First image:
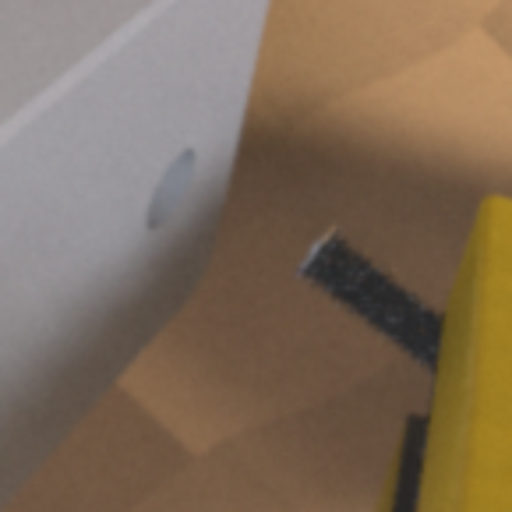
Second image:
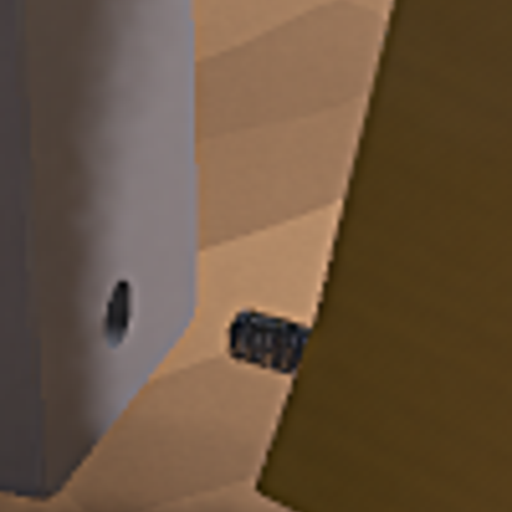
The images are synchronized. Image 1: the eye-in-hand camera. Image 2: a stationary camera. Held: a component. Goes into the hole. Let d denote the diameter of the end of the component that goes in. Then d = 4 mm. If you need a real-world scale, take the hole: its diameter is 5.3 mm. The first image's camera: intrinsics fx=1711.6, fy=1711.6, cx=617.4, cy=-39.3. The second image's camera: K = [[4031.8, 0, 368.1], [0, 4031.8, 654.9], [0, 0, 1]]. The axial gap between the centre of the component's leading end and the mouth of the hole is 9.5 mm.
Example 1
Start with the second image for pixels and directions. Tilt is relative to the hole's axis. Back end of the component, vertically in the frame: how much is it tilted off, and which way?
6°, down

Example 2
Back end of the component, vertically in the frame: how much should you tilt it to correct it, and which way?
6°, up

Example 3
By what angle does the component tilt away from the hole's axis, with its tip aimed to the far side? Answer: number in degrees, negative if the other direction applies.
13
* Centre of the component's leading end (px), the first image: (314, 250)
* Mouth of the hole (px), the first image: (171, 189)
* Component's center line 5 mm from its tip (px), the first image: (382, 302)
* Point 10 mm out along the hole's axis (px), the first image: (319, 261)
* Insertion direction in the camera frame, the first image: [-0.90, -0.40, 0.14]
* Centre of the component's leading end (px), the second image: (240, 333)
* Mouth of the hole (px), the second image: (118, 314)
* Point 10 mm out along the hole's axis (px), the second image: (244, 336)
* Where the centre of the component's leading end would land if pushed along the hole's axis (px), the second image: (120, 312)
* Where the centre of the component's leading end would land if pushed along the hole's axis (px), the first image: (173, 182)

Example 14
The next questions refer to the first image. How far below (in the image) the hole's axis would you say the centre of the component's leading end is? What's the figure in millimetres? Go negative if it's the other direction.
-0.4

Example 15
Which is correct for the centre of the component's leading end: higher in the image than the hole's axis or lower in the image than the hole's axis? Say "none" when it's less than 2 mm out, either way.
none
